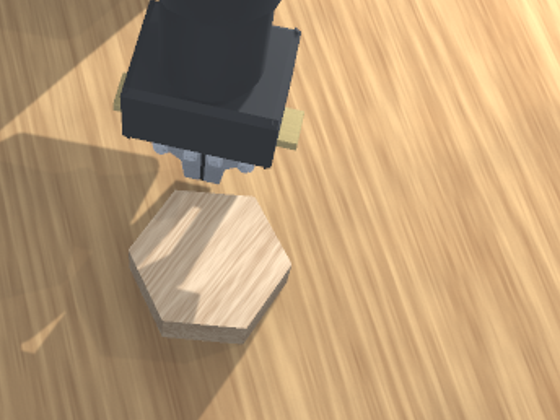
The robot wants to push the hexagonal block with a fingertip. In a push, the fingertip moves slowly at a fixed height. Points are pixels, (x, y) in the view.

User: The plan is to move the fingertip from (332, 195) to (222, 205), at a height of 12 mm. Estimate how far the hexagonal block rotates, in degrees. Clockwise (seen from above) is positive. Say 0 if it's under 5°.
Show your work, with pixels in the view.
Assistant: In the view, it goes mostly left.
The center of mass is at (208, 266).
The push's line passes above the center of mass.
Pushing left, above the center of mass, turns it counterclockwise.
Answer: -22
